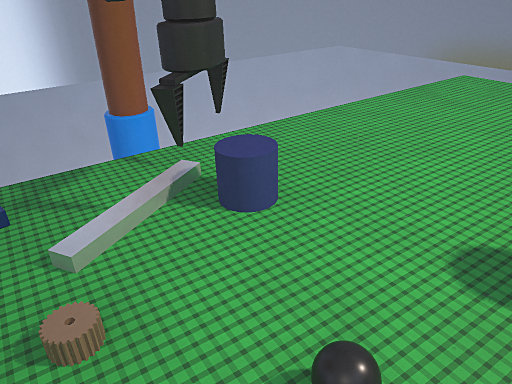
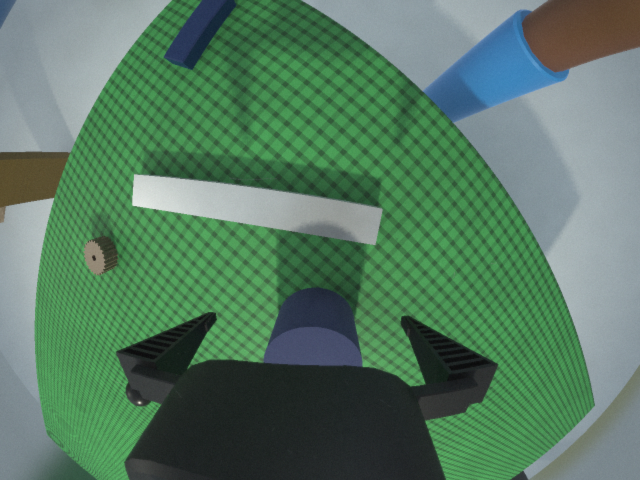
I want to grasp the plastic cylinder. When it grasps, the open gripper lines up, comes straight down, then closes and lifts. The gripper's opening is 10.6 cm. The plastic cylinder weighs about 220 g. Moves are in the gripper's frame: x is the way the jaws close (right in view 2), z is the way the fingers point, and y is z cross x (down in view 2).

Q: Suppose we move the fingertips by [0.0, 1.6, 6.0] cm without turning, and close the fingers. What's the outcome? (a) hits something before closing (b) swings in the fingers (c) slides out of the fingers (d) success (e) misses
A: c
